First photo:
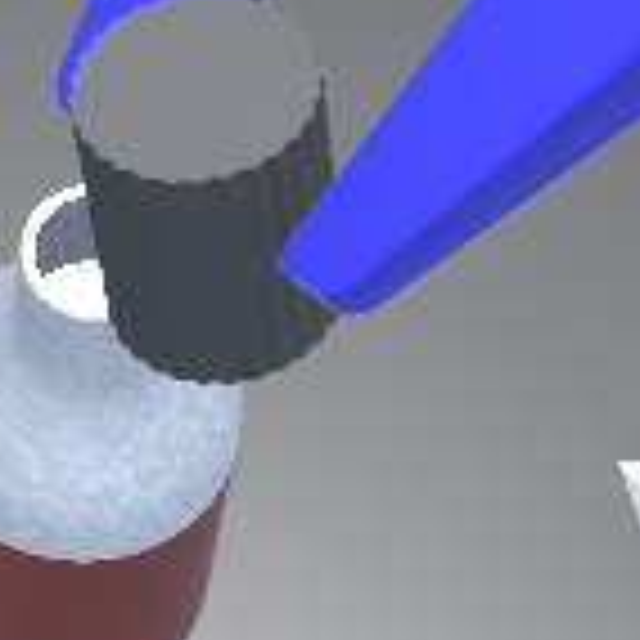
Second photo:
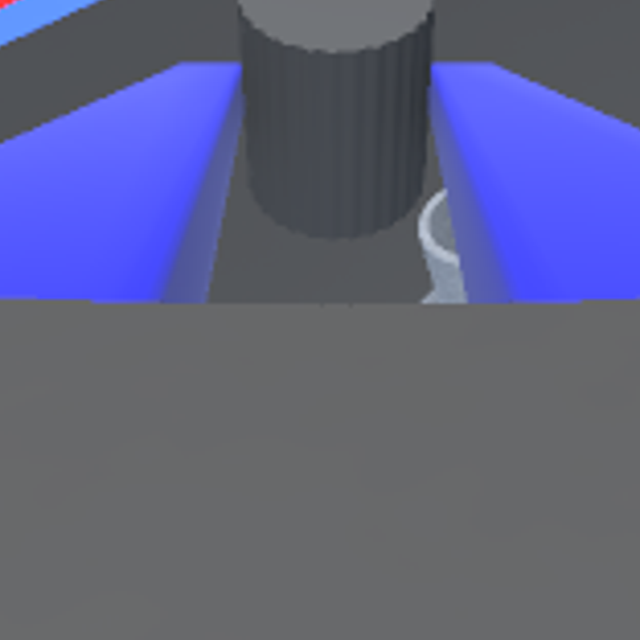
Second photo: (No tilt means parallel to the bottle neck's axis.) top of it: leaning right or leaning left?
right
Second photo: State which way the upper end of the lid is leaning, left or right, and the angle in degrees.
Right, 14 degrees
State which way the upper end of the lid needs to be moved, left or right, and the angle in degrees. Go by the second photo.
Left, 14 degrees
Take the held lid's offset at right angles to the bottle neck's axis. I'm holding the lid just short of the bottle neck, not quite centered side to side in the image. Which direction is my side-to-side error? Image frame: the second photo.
Leftward.
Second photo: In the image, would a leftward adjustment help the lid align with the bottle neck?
No
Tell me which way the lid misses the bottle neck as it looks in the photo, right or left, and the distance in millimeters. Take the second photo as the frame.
Left, 11.1 millimeters
